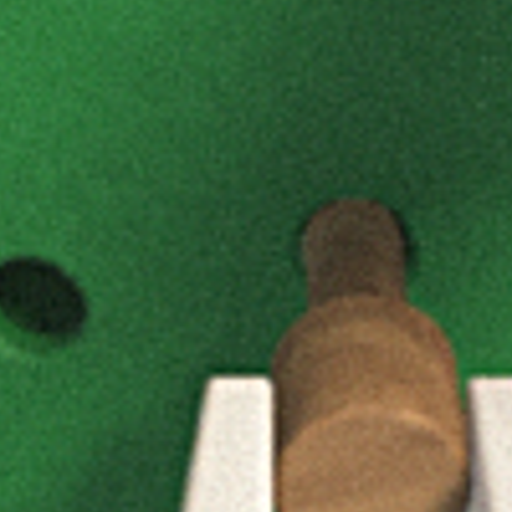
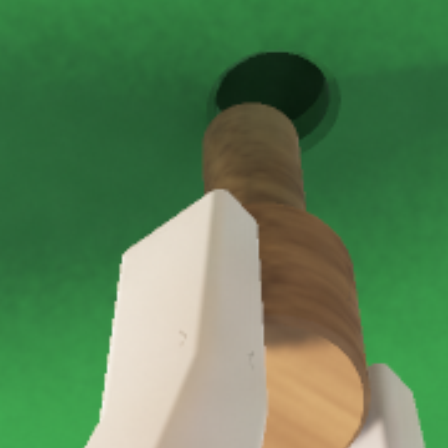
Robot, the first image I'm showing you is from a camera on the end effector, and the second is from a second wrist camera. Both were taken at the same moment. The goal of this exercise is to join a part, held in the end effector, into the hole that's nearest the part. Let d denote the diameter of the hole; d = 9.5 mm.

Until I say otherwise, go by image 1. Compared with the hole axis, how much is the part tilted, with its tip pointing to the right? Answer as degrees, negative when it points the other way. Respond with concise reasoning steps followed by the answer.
Tip at (352, 241)
30 mm back along its center line: (368, 441)
If it were straight, that would be at (304, 437)
The difference has a component of 62.6 px to the right
At about 14.09 px/mm, that's 62.6 / 14.09 = 4.4 mm
Its rear end leans asin(4.4 / 30) = 8° that way, so its tip points to the left
=> -8

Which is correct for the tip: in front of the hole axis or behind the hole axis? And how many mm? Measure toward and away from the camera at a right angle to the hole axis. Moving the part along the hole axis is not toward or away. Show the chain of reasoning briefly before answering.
Image 1: tip at (352, 241), hole at (355, 254)
Image 2: tip at (250, 146), hole at (273, 106)
Let g be the gap along the axis, d the offset away from image 1's camera, and s the offset to the right in image 1
s ≈ -0.5 mm
In image 1 it looks -1.0 mm out along the axis: 0.48 g + 0.88 d = -1.0
In image 2 it looks 2.7 mm out along the axis: 0.58 g - 0.22 d - 0.79 s = 2.7
Solving: g = 2.9 mm, d = -2.7 mm
=> 2.7 mm in front
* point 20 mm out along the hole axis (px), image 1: (325, 376)
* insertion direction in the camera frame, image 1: [0.15, -0.53, 0.84]
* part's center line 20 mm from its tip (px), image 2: (259, 275)
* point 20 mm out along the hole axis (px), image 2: (308, 256)
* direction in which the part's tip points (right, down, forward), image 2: [0.00, -0.54, 0.84]
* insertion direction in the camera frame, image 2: [-0.09, -0.63, 0.77]
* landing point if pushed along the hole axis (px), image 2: (246, 124)
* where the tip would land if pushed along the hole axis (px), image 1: (356, 224)

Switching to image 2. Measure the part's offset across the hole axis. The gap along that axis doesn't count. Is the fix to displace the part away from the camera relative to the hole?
No

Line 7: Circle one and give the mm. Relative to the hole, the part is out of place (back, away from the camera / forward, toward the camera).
Back, away from the camera, 1.2 mm
